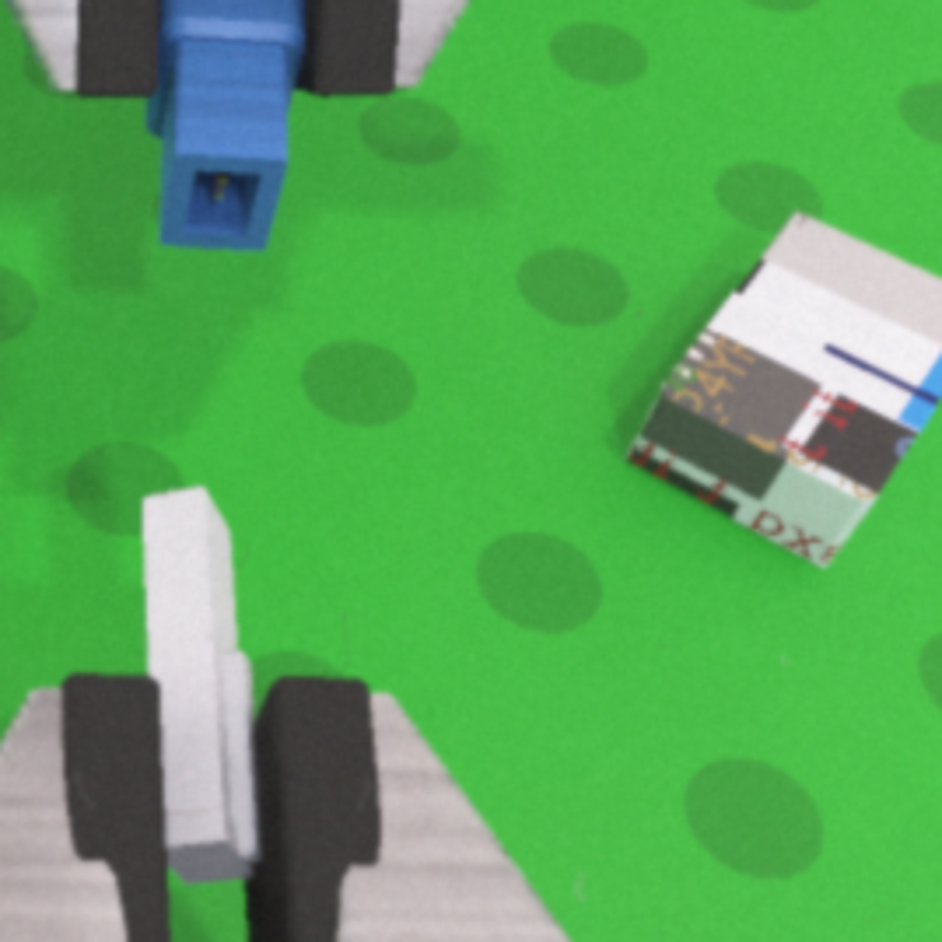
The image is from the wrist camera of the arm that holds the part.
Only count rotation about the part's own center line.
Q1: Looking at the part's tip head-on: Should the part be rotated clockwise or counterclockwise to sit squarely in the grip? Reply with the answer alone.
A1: counterclockwise
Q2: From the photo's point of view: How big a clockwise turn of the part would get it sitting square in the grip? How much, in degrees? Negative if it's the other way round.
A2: 23
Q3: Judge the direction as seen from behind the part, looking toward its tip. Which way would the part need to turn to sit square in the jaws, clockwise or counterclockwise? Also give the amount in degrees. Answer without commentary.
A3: 23° clockwise
